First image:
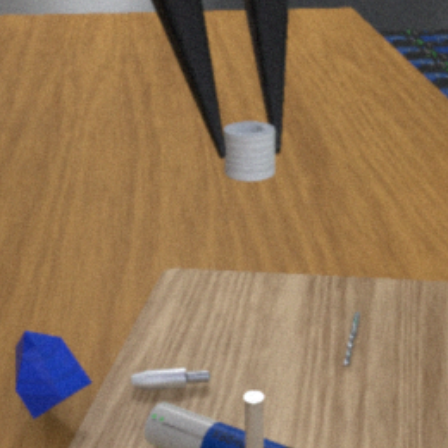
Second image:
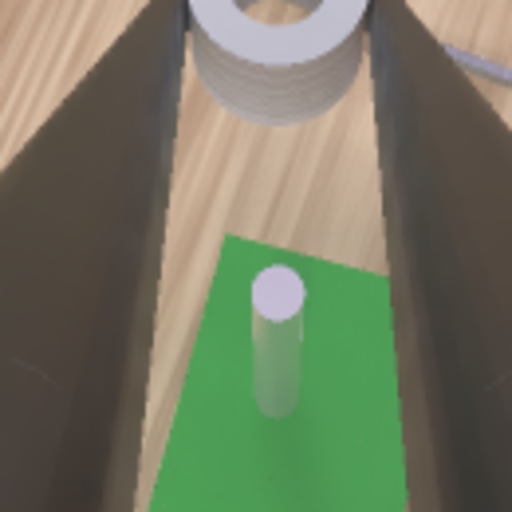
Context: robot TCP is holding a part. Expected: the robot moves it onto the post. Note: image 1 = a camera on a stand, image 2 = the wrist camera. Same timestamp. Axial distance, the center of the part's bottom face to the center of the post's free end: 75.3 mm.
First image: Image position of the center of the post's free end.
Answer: x=253, y=396
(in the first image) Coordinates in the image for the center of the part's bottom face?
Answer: x=250, y=173
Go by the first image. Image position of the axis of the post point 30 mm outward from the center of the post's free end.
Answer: x=252, y=314
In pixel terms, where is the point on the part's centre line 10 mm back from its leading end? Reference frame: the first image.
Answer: x=249, y=139
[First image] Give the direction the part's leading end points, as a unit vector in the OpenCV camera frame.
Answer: [0.00, 0.89, 0.46]
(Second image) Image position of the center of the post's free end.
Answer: x=277, y=293
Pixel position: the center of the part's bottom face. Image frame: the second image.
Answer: x=277, y=43
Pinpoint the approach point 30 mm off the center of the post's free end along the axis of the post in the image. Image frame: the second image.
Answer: x=278, y=209
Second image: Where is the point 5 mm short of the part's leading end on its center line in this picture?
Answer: x=277, y=19
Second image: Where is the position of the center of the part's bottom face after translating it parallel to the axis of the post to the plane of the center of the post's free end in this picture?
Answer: x=276, y=299
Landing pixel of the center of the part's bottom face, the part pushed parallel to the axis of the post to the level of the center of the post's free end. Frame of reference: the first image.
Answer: x=253, y=395
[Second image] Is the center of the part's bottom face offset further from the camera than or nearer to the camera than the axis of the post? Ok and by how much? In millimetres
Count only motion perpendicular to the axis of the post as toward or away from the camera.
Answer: 0.8 mm nearer
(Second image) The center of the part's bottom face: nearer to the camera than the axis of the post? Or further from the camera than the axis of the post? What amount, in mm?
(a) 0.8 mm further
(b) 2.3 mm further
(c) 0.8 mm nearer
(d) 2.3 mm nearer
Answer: c
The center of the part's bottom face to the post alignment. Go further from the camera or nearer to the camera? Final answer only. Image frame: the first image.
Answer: nearer
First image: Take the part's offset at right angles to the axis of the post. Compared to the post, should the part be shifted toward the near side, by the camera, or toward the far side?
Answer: Toward the near side, 0.8 mm.
